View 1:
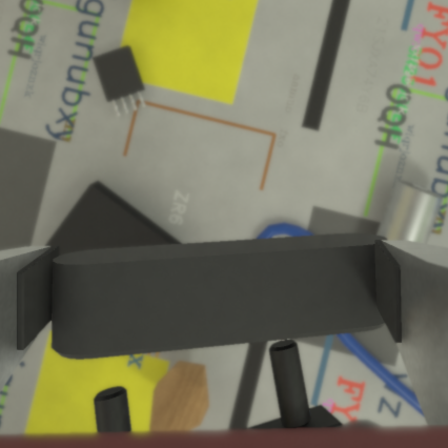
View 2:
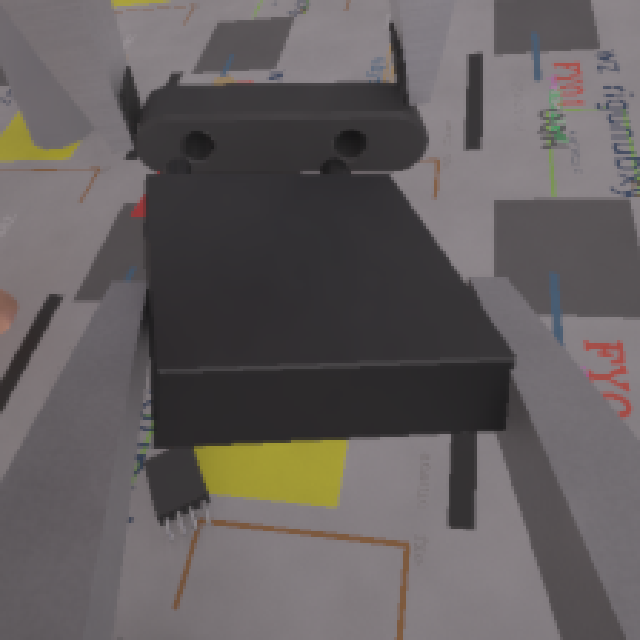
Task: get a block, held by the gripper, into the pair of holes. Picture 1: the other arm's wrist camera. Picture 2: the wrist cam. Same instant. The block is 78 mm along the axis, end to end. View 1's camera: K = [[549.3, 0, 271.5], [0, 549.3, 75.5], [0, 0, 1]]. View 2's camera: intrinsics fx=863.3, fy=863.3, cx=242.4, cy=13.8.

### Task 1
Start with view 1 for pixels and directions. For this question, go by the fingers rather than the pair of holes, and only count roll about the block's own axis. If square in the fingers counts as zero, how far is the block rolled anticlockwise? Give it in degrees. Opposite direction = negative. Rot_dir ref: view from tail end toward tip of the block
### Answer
-4
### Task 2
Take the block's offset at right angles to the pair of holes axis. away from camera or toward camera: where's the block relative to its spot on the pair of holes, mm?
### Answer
away from camera, 1.9 mm
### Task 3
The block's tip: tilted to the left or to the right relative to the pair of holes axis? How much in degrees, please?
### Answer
8 degrees left
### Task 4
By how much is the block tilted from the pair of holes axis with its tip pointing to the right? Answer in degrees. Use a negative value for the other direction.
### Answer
-8
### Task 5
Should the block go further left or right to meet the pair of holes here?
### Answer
right
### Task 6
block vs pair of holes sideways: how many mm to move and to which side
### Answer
4.4 mm, right
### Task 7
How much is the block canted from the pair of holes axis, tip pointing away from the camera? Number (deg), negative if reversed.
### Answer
6
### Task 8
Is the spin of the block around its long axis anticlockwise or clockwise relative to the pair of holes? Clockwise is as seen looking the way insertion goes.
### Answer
Clockwise
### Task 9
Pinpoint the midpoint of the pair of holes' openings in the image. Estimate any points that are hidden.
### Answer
x=221, y=333
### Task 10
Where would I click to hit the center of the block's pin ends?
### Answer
x=200, y=366
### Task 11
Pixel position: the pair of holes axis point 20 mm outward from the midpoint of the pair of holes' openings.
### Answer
x=223, y=439
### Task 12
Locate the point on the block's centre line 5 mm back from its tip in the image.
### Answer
x=204, y=392
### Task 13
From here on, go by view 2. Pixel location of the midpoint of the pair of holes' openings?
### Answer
x=274, y=146
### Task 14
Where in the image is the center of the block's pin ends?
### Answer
x=256, y=169
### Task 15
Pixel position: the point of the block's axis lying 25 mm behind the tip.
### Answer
x=275, y=222
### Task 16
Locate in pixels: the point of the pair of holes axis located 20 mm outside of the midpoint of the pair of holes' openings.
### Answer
x=277, y=194
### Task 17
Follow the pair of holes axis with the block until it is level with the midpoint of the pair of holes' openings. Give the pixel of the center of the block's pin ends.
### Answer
x=256, y=154
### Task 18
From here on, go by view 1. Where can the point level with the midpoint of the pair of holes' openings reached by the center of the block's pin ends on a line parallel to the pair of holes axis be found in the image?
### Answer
x=199, y=332
